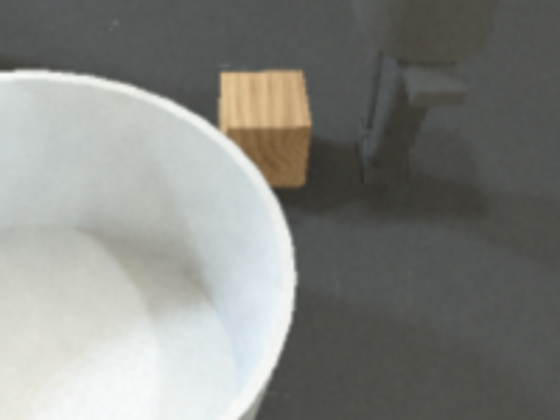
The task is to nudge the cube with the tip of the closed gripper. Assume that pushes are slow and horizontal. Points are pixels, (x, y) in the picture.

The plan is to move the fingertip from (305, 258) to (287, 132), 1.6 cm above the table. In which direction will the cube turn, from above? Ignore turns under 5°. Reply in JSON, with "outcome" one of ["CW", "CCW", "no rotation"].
{"outcome": "CCW"}
